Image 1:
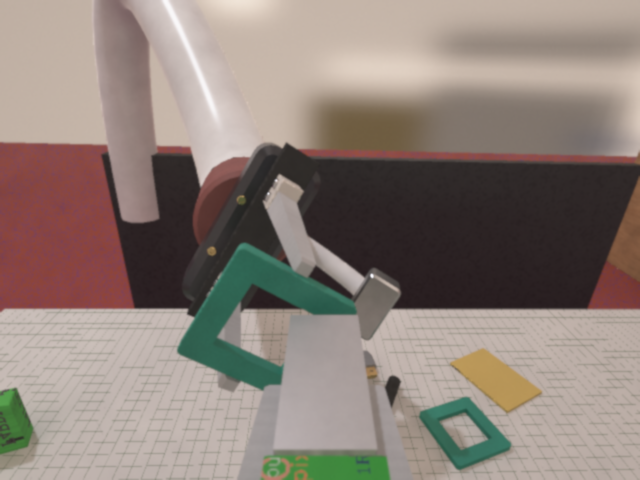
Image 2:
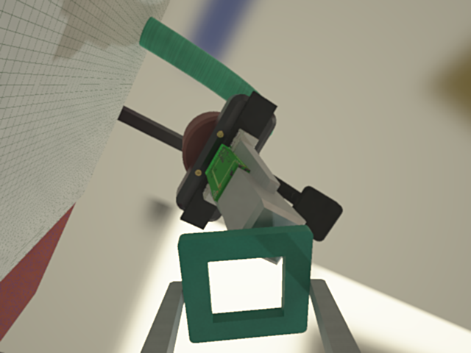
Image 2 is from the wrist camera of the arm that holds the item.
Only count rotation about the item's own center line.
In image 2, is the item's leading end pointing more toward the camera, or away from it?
away

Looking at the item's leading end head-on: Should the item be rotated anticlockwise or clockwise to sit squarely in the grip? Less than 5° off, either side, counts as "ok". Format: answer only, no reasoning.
ok
